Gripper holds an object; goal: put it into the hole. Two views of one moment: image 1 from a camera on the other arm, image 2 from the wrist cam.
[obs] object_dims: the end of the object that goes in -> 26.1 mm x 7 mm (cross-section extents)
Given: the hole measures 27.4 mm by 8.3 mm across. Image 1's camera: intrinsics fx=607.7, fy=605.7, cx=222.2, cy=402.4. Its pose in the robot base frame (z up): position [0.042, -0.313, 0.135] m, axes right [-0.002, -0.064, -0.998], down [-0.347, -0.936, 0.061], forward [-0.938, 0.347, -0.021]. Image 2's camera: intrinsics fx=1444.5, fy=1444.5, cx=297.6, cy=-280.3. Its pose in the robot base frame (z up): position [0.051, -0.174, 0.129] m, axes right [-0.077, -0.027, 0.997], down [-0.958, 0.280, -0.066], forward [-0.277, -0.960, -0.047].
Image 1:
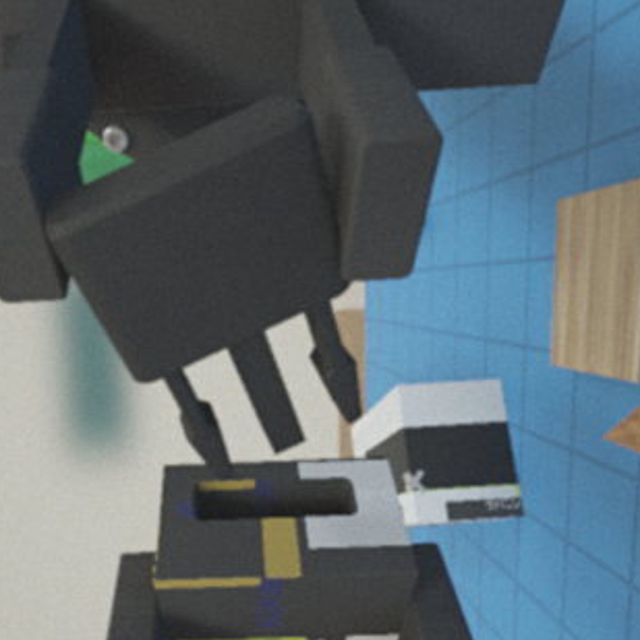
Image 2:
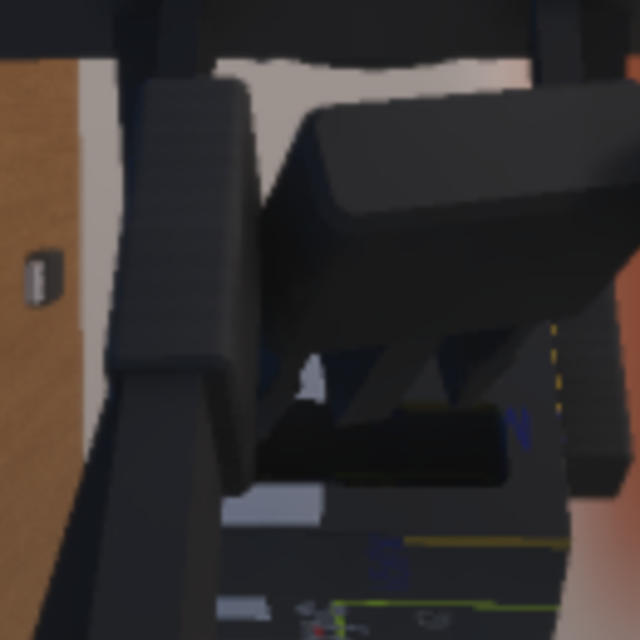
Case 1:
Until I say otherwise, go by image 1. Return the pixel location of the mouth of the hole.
(274, 498)
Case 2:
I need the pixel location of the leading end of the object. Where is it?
(284, 435)
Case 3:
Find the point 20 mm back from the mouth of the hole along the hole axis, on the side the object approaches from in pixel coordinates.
(275, 413)
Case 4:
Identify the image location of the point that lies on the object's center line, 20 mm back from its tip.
(243, 337)
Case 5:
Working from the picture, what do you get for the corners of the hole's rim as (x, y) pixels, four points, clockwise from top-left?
(193, 482), (351, 476), (359, 515), (192, 521)
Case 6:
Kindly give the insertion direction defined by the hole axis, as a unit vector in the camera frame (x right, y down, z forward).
[0.05, 0.73, 0.68]
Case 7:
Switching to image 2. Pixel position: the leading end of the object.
(350, 386)
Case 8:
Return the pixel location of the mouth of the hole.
(370, 442)
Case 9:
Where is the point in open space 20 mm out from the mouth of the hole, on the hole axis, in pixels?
(364, 357)
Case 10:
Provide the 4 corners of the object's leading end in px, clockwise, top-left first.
(223, 366), (454, 333), (475, 406), (237, 444)
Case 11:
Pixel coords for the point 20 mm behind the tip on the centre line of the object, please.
(410, 293)
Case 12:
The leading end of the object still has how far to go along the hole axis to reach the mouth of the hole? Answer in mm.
14.7 mm
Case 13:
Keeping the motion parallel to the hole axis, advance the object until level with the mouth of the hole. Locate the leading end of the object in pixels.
(356, 447)
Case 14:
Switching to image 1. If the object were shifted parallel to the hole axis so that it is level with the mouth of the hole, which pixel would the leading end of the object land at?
(282, 495)
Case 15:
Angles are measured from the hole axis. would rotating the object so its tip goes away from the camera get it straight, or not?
no
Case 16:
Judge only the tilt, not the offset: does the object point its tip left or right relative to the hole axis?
Right
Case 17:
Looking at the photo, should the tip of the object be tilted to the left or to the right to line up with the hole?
To the left.
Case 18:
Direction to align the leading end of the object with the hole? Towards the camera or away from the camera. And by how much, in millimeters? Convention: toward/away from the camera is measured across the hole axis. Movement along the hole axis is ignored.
0.6 mm towards
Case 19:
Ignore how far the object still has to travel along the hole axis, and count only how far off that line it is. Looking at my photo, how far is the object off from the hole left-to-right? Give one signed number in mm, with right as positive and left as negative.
+1.4 mm
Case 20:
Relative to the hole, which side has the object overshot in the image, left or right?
Right
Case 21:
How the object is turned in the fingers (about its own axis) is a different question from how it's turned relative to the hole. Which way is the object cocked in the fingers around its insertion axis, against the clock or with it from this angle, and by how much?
Against the clock, 13.6°
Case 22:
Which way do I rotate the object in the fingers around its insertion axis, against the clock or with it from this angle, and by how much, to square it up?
With the clock, 13.6°
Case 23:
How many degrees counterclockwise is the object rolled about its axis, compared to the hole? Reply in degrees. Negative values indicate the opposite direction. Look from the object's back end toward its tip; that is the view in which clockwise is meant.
15.3
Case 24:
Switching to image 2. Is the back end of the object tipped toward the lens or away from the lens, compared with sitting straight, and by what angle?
Toward the lens, 1.8°
